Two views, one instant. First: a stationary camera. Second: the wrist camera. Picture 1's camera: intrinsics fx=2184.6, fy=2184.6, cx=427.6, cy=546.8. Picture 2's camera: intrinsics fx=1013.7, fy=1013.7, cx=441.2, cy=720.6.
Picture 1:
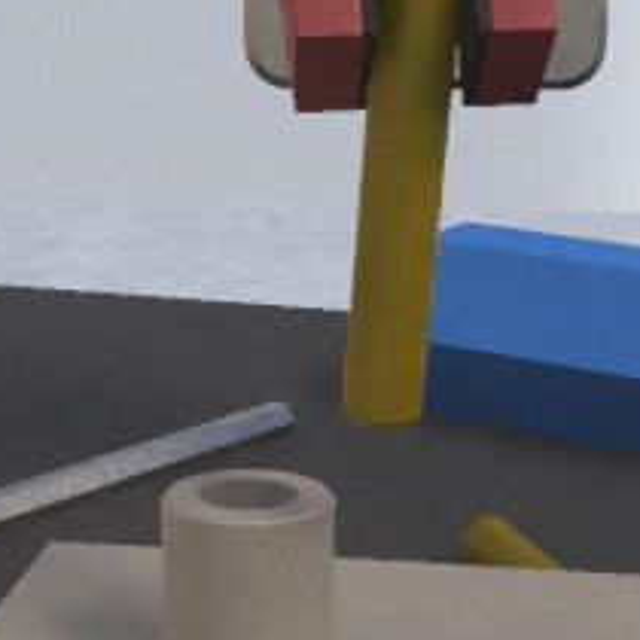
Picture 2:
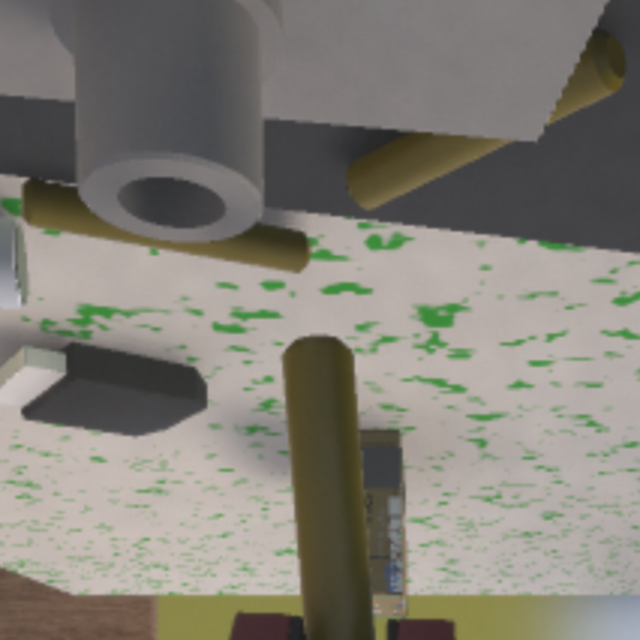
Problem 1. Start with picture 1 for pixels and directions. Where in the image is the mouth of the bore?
[248, 493]

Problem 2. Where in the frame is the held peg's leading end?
[380, 421]

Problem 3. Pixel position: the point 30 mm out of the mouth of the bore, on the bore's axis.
[248, 170]

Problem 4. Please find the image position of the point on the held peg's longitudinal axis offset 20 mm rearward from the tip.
[400, 199]

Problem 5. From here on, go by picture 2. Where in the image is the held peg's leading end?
[316, 342]

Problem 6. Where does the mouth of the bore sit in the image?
[172, 204]

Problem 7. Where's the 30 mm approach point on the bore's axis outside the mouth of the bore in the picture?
[178, 543]

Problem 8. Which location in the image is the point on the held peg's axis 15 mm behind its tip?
[329, 498]

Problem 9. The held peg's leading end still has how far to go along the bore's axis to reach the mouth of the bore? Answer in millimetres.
9 mm

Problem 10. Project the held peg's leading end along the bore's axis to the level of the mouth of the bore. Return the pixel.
[315, 244]

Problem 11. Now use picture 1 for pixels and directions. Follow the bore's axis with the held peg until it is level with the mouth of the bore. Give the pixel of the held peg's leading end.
[378, 522]

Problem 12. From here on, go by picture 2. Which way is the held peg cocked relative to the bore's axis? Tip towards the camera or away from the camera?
towards

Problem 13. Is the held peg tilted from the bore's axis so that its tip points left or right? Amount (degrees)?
4° left

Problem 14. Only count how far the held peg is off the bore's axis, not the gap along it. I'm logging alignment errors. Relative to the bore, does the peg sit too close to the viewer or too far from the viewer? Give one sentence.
It sits too far from the viewer.

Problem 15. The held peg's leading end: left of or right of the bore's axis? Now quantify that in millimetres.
13 mm right

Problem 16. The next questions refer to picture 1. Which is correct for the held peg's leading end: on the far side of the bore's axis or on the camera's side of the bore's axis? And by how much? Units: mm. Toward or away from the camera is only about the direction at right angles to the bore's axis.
8 mm to the camera's side

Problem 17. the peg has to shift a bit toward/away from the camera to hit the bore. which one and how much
away, 8 mm
